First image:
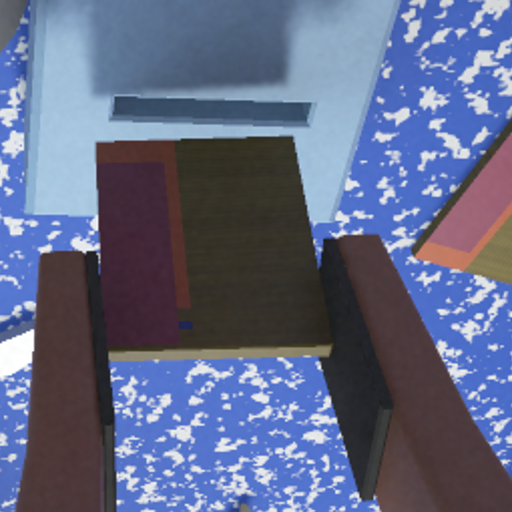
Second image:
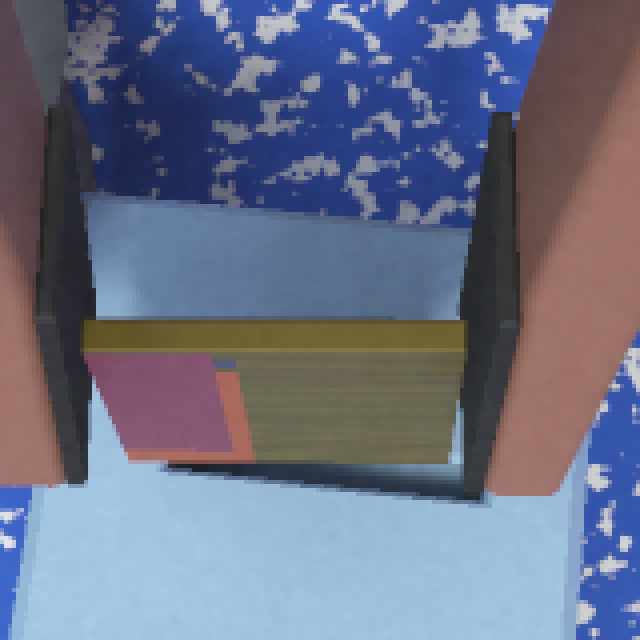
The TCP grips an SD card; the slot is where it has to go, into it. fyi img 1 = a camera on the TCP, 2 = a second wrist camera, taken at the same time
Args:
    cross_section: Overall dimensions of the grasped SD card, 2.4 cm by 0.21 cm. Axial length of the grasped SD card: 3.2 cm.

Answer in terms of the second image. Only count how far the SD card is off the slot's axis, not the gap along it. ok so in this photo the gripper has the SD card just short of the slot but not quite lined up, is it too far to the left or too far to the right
too far to the left
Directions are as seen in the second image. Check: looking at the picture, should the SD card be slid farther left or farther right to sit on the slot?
Farther right
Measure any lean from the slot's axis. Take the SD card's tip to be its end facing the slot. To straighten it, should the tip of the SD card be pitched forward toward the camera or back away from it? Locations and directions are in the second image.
The tip should be pitched forward toward the camera.
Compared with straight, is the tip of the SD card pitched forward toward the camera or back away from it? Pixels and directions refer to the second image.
The tip is pitched back away from the camera.
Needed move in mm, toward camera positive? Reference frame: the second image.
-0.6 mm
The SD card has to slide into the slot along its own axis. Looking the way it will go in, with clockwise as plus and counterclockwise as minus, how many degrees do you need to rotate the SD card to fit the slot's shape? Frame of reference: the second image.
+6°
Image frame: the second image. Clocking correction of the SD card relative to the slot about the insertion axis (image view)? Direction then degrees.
CW 6 deg
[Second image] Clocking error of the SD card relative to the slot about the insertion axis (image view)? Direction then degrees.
CCW 6 deg
